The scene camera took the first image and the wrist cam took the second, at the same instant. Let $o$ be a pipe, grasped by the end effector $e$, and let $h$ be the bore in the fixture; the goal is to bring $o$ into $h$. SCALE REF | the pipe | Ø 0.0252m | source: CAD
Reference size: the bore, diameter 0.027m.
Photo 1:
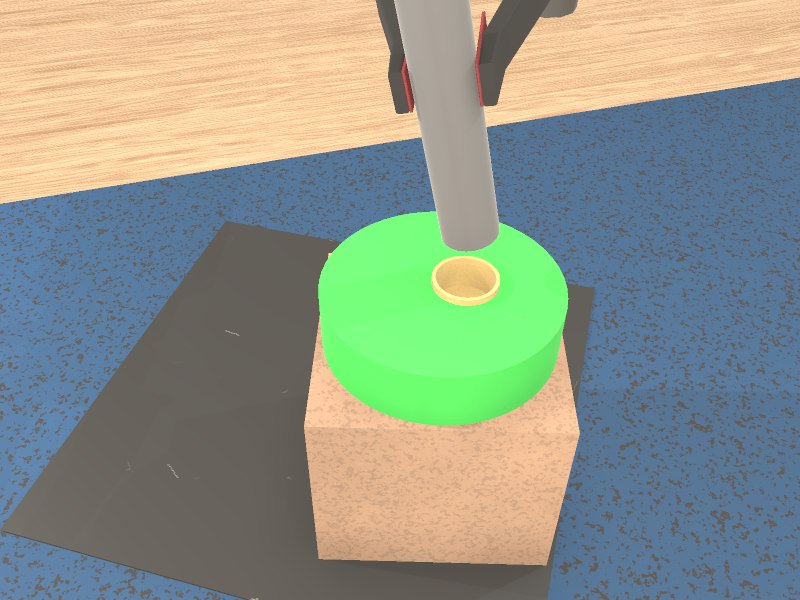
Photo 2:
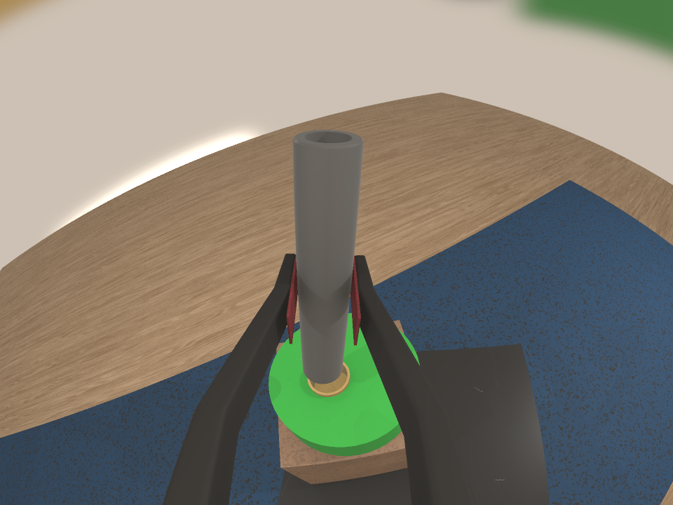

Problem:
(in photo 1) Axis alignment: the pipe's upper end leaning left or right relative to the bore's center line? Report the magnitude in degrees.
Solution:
11° left
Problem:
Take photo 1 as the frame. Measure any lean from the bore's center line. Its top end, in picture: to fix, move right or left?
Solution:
right
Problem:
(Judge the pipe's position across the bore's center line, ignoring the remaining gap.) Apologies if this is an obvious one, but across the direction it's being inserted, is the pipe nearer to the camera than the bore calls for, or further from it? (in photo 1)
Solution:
further
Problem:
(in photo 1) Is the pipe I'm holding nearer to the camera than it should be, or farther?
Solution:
It's farther than it should be.
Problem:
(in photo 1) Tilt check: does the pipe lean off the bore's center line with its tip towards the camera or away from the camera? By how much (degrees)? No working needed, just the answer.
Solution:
4° away
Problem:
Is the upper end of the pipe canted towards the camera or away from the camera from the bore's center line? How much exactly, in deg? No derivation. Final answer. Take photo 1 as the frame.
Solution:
4° towards
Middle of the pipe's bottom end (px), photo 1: (470, 231)
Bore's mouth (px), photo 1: (465, 277)
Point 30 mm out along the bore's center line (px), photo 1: (470, 223)
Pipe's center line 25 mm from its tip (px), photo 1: (462, 185)
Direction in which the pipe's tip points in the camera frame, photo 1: [0.19, 0.70, 0.69]
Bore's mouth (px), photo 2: (328, 375)
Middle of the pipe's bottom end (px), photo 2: (322, 367)
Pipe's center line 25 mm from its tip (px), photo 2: (323, 343)
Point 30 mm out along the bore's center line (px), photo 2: (320, 354)
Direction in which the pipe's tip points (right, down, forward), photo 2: [-0.03, 0.80, 0.59]
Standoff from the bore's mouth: 21.9 mm
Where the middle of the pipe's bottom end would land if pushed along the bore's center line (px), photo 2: (328, 381)
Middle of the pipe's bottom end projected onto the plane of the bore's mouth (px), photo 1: (467, 270)
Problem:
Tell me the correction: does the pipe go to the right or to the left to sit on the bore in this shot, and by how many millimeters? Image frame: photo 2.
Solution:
To the right, 1.6 millimeters
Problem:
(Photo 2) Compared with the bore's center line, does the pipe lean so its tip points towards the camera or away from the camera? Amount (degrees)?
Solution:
1° towards
